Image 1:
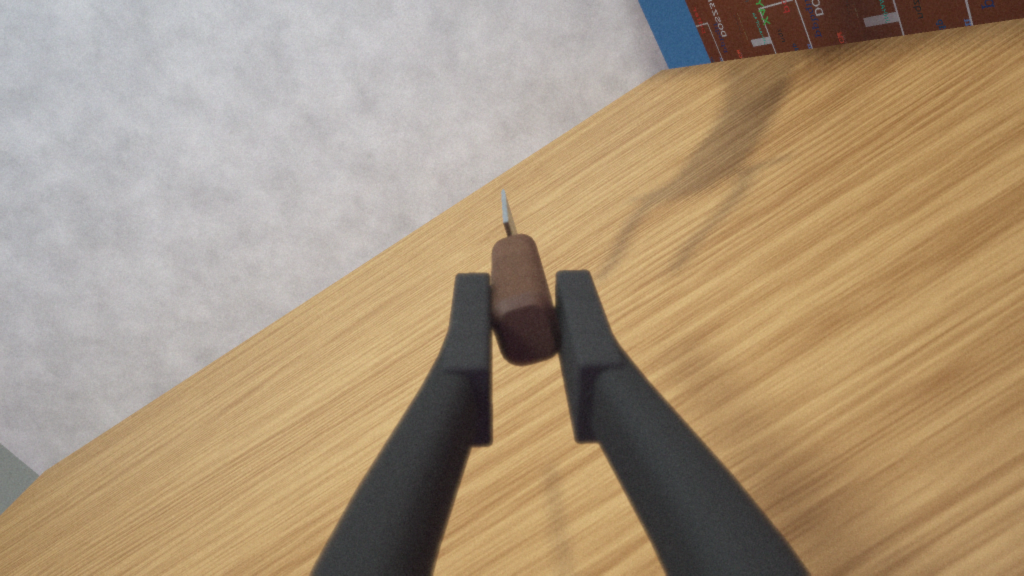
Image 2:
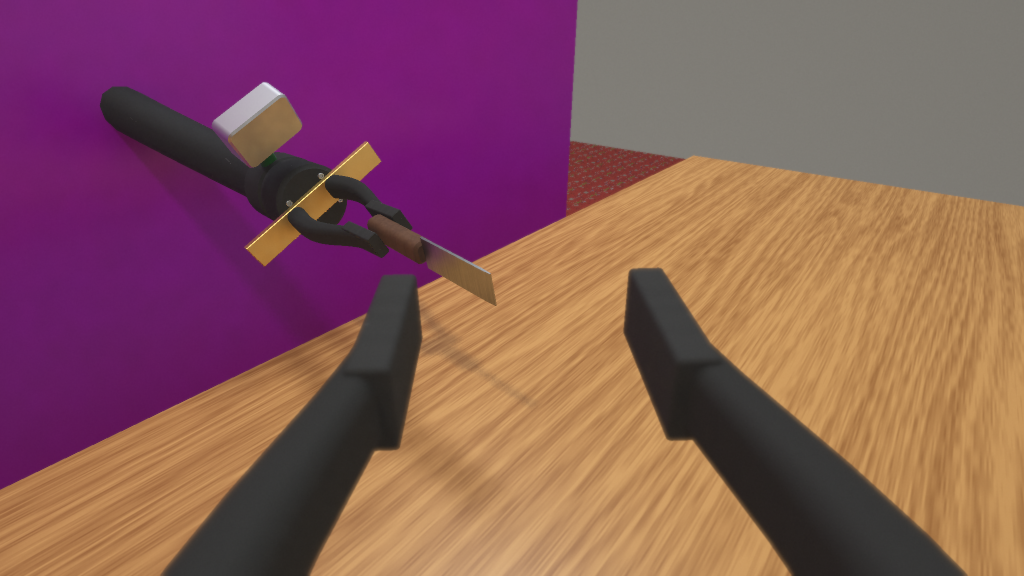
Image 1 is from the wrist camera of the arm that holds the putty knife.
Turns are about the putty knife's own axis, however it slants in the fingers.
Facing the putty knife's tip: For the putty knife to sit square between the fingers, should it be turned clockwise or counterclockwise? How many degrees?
16° counterclockwise
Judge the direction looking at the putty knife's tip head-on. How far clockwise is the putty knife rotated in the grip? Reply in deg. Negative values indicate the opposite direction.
16
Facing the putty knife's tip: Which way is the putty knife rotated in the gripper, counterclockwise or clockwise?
Clockwise
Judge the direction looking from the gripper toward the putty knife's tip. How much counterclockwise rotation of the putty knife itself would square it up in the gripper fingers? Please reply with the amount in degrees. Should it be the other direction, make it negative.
-16
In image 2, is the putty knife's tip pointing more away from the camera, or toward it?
Toward
